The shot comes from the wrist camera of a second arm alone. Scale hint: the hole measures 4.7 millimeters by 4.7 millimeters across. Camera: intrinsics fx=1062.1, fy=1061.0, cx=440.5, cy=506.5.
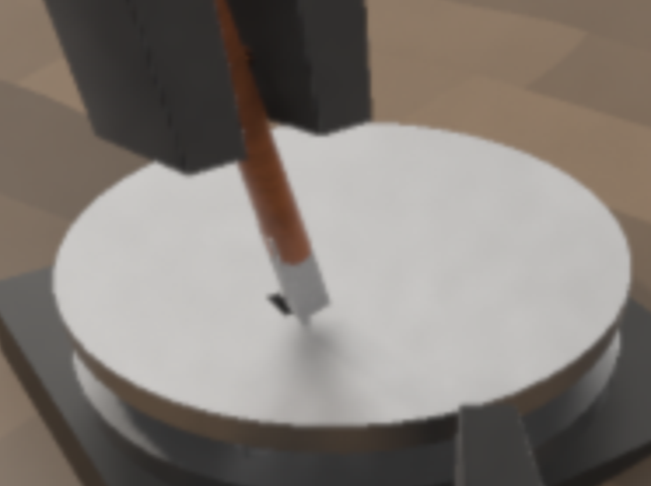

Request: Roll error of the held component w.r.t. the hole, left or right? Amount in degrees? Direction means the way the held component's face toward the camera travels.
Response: Unclear from this view: somewhere between 41.0° left and 0.0°. I'd look again from closer, or from another side.
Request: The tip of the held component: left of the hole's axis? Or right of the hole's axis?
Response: Right
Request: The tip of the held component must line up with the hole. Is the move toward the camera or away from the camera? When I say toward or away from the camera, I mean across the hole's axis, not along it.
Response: Away
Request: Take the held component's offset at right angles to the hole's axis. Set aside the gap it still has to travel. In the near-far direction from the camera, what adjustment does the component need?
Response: Move it farther from the camera.
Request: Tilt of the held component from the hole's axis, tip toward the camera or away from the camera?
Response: Away
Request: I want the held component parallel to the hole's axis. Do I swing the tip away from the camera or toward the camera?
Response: Toward
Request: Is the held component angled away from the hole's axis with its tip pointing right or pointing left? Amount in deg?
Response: Right, 11.3°
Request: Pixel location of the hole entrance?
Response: (294, 300)
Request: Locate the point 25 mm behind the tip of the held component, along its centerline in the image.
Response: (242, 115)
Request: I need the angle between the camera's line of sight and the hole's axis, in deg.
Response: 57.3°
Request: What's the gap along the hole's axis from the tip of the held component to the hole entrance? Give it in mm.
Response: 2 mm
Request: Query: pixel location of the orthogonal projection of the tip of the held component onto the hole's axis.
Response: (293, 288)
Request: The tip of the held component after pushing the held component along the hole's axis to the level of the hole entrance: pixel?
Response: (312, 320)
